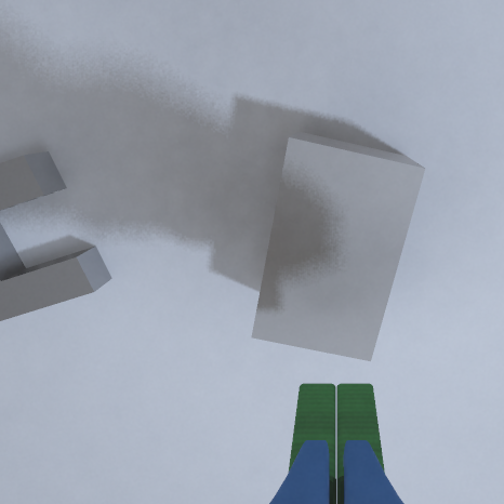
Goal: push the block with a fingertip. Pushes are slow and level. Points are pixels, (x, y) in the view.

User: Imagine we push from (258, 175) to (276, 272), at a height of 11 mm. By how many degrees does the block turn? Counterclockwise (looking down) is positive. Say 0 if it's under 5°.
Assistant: 14
